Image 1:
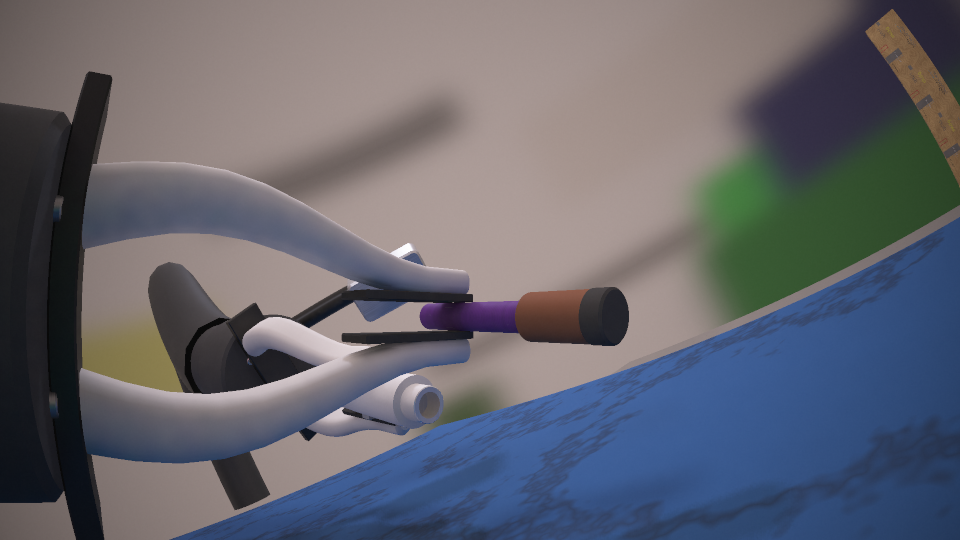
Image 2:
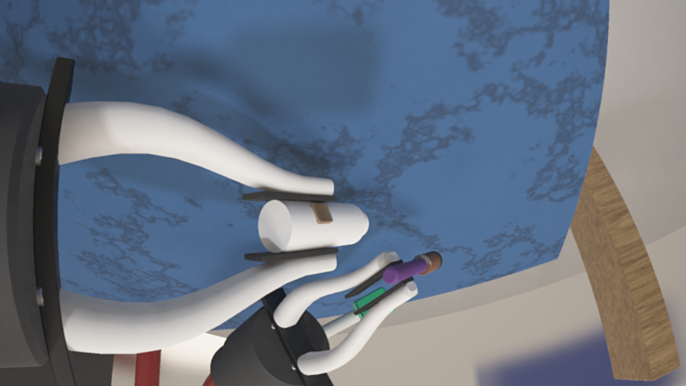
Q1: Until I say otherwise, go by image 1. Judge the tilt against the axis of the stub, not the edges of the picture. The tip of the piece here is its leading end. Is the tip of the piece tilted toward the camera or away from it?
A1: away

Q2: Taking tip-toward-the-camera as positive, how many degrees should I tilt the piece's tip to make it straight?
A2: 4 degrees

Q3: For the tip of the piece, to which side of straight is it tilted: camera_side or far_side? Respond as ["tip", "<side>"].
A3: ["tip", "far_side"]

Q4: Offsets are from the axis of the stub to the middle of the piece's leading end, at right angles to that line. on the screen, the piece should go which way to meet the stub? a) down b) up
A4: b

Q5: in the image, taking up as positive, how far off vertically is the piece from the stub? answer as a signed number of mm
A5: -30.9 mm

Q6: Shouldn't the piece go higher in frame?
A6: Yes

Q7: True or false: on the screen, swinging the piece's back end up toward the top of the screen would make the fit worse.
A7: False
